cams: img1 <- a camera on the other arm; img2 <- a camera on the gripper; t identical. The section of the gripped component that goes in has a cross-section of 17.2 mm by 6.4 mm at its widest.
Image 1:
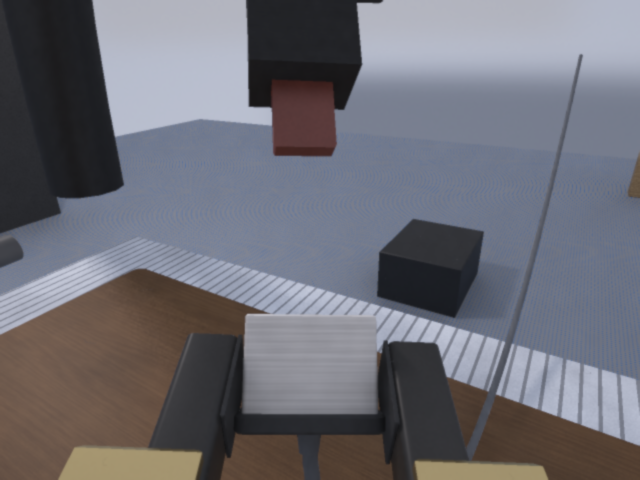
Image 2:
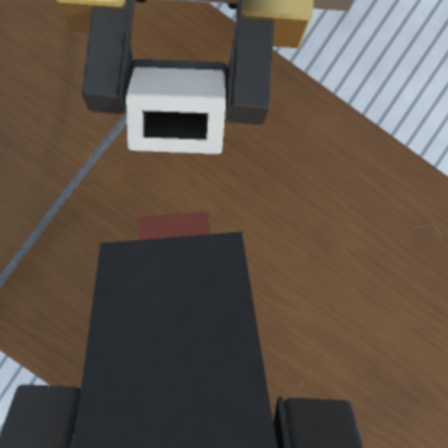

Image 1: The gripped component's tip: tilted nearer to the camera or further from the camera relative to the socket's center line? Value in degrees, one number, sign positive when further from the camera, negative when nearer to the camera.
-1
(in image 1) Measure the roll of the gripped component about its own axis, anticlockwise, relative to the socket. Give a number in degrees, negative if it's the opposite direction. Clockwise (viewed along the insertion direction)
6
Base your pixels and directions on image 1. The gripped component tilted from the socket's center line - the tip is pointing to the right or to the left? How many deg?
right, 3°
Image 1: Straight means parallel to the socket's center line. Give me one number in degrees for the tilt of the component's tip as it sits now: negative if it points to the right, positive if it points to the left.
-3°
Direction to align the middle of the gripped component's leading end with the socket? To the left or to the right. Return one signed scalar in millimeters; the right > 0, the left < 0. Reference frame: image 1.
2.1
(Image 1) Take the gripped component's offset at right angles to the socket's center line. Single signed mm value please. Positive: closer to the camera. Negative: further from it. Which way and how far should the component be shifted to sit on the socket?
3.8
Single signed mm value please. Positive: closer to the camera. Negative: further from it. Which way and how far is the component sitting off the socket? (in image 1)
-3.8
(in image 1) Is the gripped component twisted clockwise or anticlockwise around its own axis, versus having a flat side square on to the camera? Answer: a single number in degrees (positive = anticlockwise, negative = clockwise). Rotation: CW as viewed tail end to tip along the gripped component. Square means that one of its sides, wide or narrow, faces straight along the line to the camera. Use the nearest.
8
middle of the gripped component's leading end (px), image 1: x=304, y=151
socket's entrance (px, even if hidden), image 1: x=310, y=316
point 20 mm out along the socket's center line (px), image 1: x=311, y=238
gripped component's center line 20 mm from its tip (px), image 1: x=301, y=87
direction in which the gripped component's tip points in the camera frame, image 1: [0.05, 0.97, -0.23]
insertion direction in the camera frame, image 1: [-0.01, 0.98, -0.22]
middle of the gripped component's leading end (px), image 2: x=174, y=223
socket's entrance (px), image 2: x=175, y=125
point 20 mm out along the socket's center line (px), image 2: x=172, y=158
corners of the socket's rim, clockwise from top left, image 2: x=143, y=111, x=207, y=113, x=206, y=139, x=143, y=136
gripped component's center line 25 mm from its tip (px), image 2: x=176, y=292
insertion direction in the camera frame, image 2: [0.05, -0.62, 0.78]
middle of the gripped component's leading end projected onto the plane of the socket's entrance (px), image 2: x=181, y=136
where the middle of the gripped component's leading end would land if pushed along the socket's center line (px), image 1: x=302, y=317
